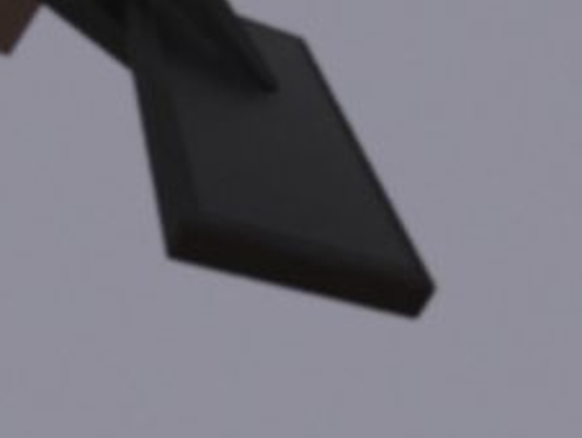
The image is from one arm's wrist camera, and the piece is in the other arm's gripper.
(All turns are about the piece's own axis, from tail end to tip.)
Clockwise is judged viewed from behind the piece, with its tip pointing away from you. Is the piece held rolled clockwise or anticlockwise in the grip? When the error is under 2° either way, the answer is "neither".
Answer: clockwise
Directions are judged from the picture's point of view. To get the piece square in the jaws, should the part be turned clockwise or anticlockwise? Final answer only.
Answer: clockwise
